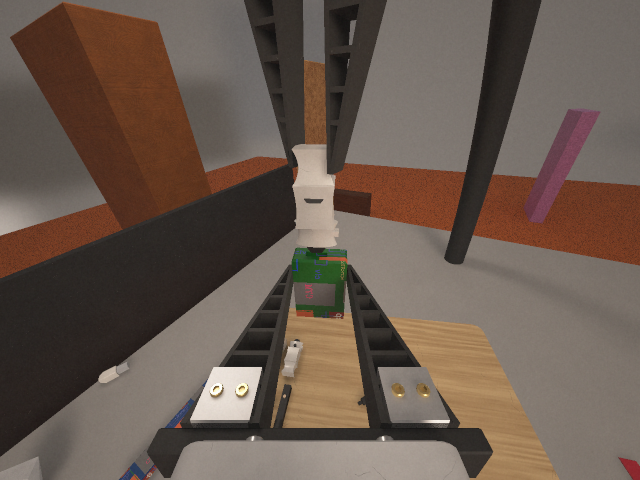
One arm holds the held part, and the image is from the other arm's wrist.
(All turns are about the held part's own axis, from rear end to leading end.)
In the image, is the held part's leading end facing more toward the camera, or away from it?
away

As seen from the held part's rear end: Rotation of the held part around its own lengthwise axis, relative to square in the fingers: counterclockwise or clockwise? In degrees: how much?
29° counterclockwise
